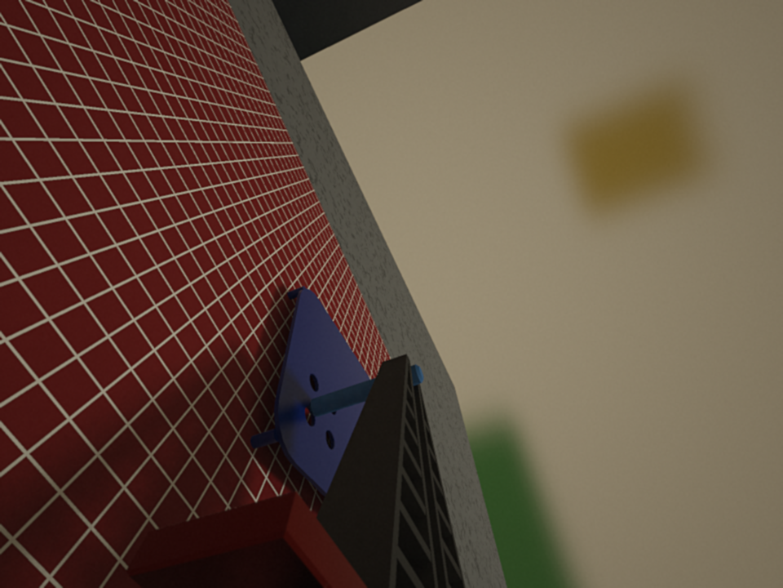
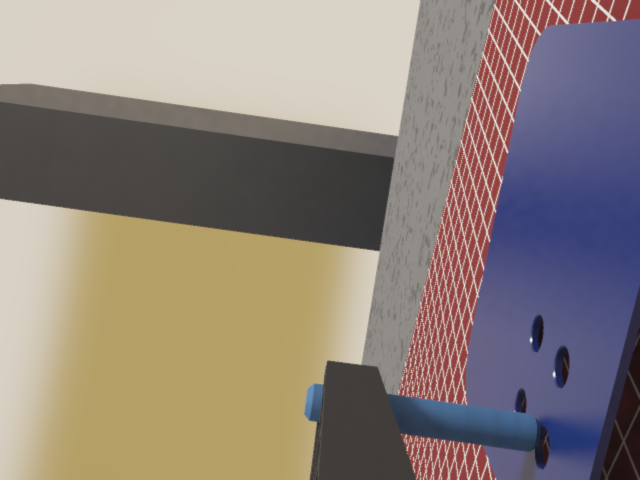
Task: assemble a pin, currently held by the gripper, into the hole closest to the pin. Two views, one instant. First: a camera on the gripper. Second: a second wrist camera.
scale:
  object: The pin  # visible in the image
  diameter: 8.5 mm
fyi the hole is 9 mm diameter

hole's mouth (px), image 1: (310, 416)
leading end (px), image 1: (312, 408)
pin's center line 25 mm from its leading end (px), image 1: (362, 392)
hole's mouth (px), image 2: (541, 448)
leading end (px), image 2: (536, 433)
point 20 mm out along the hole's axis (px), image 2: (453, 436)
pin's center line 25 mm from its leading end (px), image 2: (428, 418)
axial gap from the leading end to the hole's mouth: 0.2 mm
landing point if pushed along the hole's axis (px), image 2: (537, 434)
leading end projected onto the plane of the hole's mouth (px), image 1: (312, 408)

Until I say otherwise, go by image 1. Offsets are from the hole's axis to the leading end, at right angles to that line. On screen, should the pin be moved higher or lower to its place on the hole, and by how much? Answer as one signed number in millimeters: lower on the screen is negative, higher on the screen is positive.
-2.9 mm

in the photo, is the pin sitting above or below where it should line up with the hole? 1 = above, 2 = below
1

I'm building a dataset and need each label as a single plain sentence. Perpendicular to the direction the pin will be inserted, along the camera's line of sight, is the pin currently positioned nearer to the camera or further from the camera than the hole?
It is positioned further from the camera.

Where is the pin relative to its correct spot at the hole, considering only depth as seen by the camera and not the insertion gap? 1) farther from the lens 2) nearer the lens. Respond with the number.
1

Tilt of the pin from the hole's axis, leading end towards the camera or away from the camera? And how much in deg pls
0.7° towards

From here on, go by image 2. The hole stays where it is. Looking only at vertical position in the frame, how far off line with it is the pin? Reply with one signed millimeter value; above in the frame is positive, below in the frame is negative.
+2.9 mm
